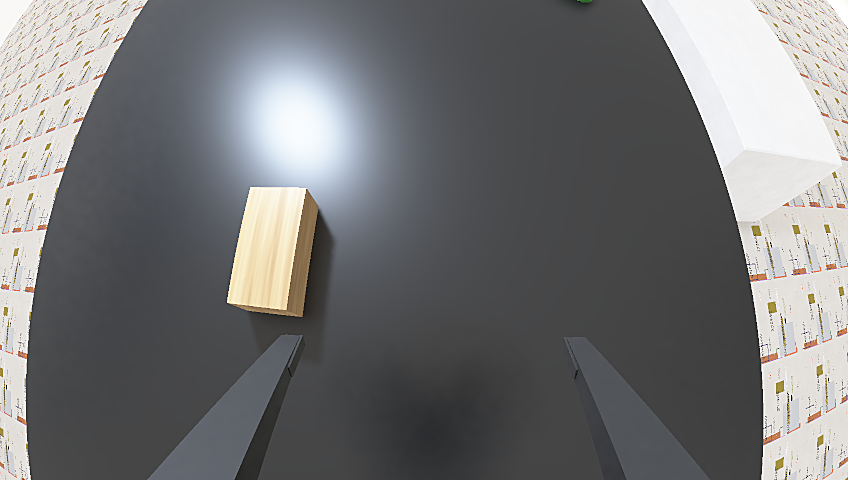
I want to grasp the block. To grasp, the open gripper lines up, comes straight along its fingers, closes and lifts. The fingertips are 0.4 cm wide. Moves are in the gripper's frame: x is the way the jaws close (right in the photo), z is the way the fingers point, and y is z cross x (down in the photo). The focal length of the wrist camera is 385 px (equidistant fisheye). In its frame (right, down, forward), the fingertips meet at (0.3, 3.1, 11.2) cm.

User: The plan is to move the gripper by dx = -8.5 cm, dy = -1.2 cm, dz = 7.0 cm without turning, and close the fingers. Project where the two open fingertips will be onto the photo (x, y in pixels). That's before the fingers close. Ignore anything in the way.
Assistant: (190, 218) and (333, 216)

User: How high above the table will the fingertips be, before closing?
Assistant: 3.3 cm

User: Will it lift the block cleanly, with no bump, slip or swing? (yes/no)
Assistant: no

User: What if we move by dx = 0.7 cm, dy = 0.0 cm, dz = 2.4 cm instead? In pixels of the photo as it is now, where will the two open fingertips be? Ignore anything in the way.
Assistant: (340, 296) and (561, 297)

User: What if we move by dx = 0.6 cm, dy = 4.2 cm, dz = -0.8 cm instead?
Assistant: (337, 440) and (556, 439)

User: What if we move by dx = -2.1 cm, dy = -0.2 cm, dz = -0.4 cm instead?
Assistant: (238, 337) and (497, 347)

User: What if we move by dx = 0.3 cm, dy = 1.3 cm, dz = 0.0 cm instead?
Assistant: (320, 370) and (562, 370)
